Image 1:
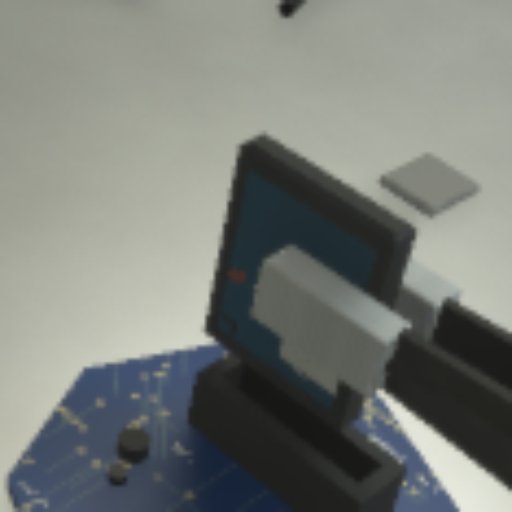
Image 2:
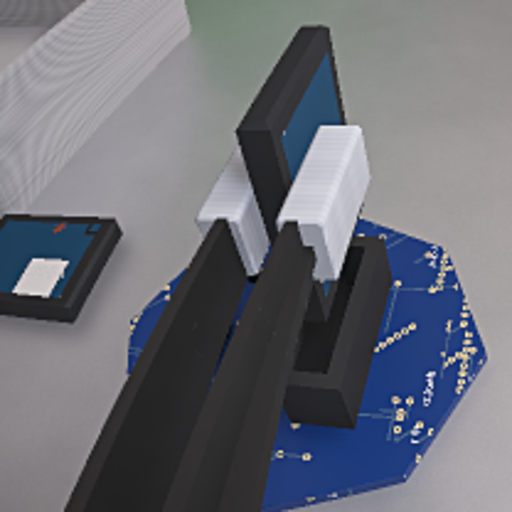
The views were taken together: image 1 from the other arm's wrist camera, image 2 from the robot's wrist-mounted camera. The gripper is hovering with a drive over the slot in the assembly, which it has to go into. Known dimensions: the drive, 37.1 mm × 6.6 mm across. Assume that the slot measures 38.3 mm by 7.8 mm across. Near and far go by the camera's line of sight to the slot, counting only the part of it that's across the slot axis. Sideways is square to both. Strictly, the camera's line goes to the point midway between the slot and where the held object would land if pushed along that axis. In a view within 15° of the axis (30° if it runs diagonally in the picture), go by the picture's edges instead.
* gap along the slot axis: 6.3 mm
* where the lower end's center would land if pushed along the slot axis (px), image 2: (338, 281)
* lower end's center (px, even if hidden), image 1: (278, 377)
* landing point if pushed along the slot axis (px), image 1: (273, 399)
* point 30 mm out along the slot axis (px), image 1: (328, 310)
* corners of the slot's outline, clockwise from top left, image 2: (335, 245), (365, 246), (327, 373), (292, 370)
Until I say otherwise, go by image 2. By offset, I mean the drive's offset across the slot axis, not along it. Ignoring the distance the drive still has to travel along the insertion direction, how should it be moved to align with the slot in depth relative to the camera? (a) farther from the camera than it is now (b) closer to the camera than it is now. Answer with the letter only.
b
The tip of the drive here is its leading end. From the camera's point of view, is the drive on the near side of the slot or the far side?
The far side.
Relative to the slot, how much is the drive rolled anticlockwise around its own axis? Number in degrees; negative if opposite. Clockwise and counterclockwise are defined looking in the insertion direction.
1.2
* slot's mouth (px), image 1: (299, 419)
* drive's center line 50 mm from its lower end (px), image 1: (327, 181)
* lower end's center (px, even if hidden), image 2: (332, 262)
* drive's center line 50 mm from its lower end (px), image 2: (285, 69)
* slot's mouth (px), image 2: (331, 304)
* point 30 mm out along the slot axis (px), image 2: (301, 203)
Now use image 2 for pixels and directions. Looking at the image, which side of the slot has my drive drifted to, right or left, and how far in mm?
Right, 3.2 mm
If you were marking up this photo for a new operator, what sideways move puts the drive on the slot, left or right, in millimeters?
Left, 3.2 mm
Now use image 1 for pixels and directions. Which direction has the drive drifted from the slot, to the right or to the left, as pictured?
It has drifted to the left.
